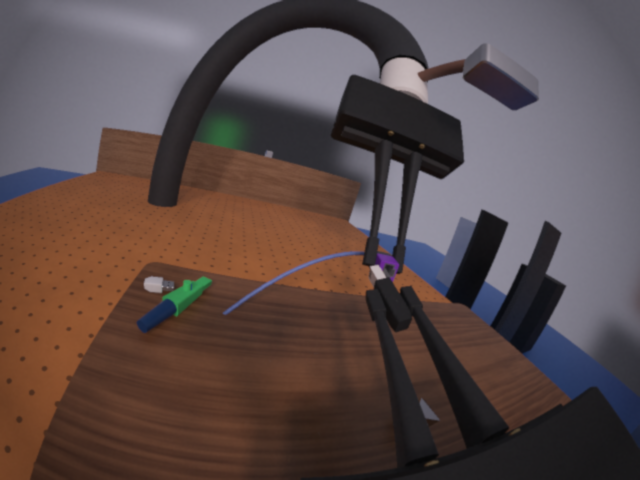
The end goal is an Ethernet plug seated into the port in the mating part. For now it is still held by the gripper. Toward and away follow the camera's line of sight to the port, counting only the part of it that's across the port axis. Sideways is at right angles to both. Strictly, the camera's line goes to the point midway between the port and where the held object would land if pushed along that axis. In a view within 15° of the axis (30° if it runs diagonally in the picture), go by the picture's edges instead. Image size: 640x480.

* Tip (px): (373, 271)
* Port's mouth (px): (387, 271)
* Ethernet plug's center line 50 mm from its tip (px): (402, 322)
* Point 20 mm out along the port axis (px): (395, 283)
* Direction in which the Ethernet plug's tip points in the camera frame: [-0.24, -0.58, 0.78]
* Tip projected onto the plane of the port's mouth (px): (372, 269)
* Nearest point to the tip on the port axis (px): (388, 273)

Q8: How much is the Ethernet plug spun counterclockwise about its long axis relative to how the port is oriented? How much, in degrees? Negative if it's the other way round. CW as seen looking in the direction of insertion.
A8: 17

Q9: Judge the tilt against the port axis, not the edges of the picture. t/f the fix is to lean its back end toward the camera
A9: true

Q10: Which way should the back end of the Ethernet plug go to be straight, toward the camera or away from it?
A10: Toward the camera, by 21°.

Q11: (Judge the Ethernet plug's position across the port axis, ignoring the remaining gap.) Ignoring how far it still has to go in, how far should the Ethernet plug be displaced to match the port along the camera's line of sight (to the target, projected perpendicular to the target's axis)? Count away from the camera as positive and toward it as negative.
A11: +9 mm

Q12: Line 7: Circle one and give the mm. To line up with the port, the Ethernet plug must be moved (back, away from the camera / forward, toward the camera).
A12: Back, away from the camera, 9 mm

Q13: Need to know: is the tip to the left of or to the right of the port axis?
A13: Left

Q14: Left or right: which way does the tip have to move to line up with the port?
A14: Right
